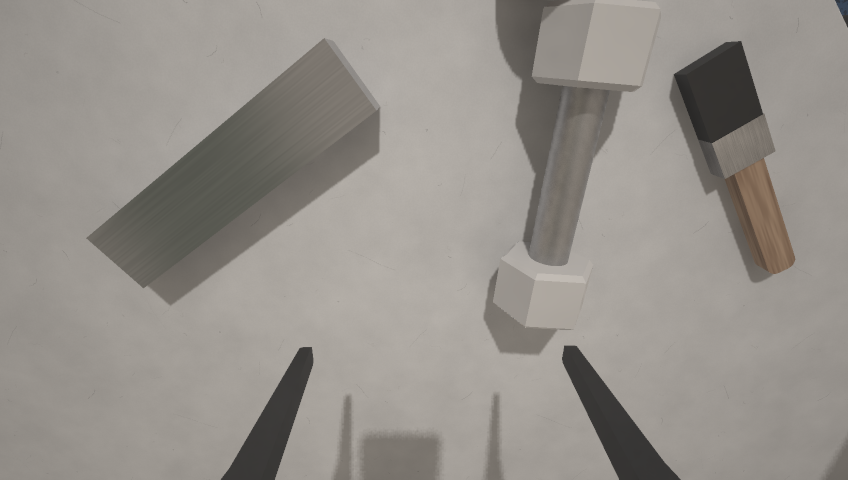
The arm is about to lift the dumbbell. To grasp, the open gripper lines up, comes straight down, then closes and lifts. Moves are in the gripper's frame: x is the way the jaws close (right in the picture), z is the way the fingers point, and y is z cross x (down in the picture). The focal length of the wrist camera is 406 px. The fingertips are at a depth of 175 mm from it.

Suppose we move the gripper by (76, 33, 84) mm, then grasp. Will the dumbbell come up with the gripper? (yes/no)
no

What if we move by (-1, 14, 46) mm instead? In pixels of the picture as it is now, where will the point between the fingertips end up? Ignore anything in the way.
(432, 319)

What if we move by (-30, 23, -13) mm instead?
(367, 416)

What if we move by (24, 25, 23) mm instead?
(481, 363)

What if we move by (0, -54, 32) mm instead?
(437, 210)
